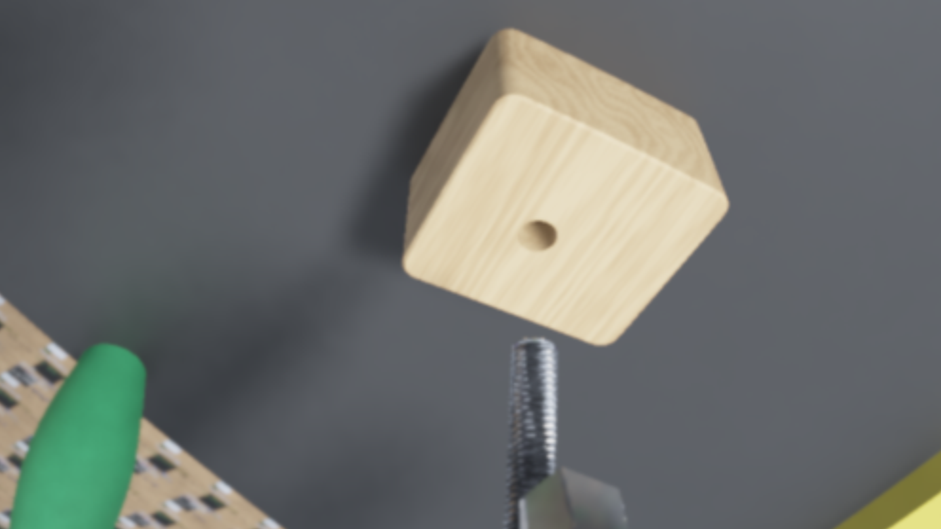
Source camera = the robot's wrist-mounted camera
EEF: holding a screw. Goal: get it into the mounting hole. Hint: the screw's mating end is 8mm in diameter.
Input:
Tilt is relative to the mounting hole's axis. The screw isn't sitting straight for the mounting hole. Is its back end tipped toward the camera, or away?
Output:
Away
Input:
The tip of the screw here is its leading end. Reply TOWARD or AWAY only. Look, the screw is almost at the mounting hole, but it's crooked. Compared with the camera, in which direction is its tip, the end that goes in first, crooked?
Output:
TOWARD
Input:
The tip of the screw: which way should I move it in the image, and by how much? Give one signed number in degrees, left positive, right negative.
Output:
5°
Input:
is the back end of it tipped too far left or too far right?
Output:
left
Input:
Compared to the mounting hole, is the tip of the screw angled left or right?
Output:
Right.
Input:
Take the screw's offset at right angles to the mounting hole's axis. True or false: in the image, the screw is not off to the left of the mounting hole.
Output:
False
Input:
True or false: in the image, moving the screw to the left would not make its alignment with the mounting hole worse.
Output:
False
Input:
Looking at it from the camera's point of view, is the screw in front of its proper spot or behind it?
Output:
front
